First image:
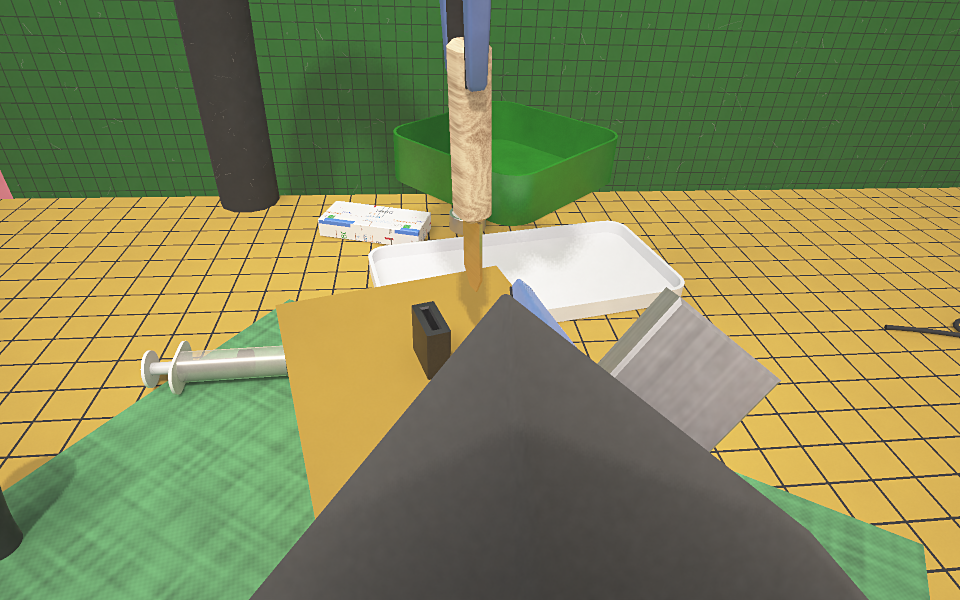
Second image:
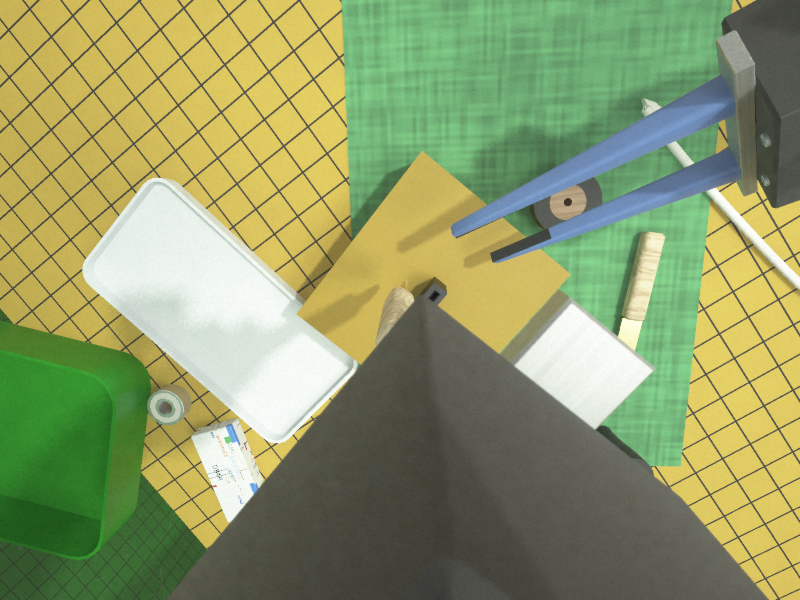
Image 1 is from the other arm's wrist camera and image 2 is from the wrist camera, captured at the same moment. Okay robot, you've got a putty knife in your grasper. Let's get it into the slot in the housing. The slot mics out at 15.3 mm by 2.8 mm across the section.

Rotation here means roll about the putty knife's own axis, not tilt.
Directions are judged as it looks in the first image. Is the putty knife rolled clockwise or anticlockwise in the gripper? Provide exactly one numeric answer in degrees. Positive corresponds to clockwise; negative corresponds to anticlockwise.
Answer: -6
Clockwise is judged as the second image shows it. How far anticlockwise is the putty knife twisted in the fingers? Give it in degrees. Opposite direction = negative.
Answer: +6
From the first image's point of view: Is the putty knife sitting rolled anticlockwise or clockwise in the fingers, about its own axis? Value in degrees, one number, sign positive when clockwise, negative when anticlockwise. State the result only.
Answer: -6
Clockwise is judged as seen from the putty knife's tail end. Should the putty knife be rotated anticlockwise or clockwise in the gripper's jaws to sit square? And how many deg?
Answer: 6 degrees clockwise
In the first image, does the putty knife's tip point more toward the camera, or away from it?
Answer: away
